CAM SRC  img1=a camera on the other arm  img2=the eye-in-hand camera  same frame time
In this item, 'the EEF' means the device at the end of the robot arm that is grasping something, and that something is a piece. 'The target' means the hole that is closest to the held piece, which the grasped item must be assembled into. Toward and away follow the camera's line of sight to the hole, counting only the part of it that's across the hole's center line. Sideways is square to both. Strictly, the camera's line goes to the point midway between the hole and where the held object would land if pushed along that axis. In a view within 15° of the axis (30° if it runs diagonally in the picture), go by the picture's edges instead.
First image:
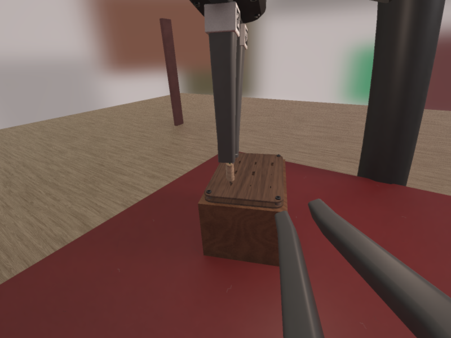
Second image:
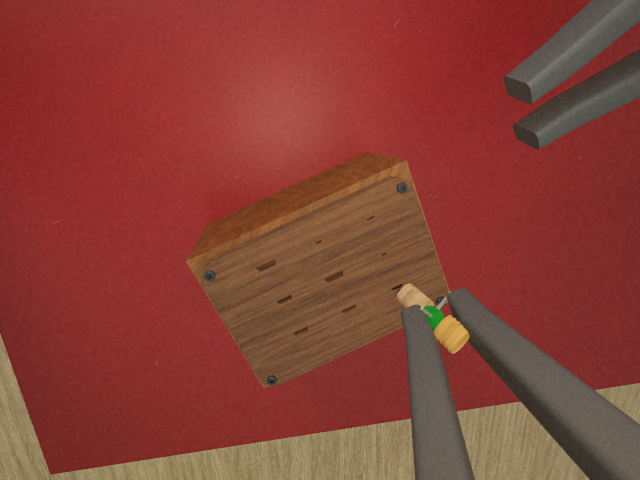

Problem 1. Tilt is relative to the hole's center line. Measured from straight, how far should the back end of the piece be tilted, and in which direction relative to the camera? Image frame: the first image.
4°, away from the camera

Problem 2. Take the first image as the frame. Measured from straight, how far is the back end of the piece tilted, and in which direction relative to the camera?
4°, toward the camera

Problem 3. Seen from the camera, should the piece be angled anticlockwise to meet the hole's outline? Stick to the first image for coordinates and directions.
No

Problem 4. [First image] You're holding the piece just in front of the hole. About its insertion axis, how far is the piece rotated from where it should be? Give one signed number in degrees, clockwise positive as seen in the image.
-27°

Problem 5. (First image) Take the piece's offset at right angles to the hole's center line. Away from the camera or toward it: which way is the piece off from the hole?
toward

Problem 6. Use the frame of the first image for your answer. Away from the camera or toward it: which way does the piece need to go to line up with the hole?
away
